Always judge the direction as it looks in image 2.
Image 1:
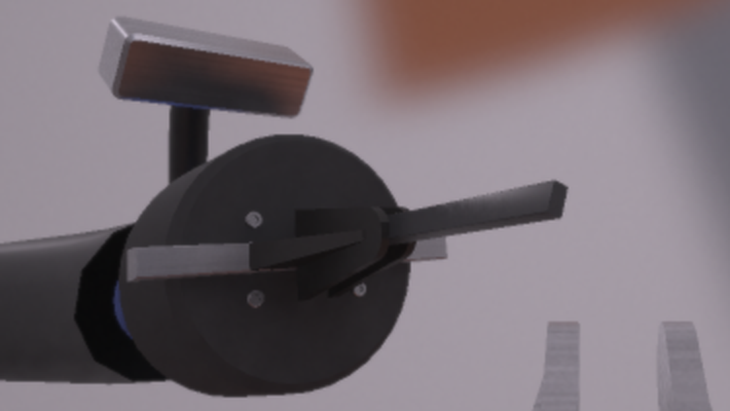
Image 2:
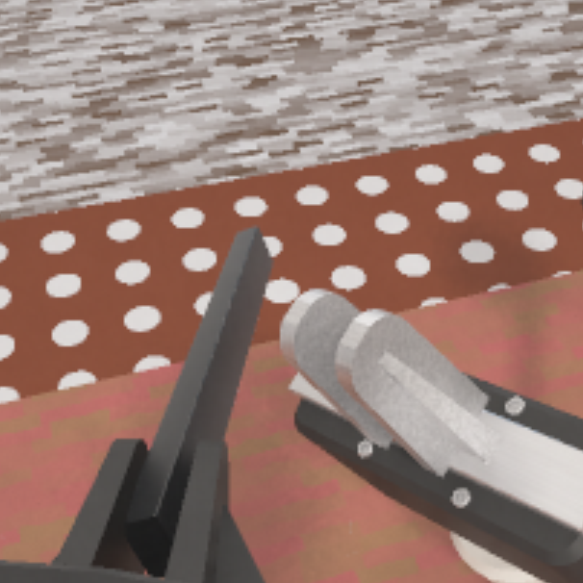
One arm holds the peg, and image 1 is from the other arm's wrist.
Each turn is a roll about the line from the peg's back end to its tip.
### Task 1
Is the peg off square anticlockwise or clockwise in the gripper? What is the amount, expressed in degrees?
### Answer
anticlockwise, 22°
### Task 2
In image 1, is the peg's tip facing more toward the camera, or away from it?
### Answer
toward
